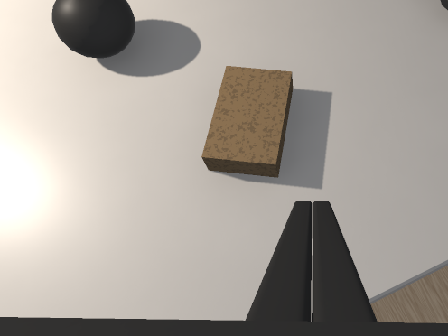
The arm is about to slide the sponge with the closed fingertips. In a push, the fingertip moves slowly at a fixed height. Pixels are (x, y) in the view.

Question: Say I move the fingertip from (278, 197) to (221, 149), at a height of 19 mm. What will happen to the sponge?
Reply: It slides, and turns clockwise by about 15° (seen from above).
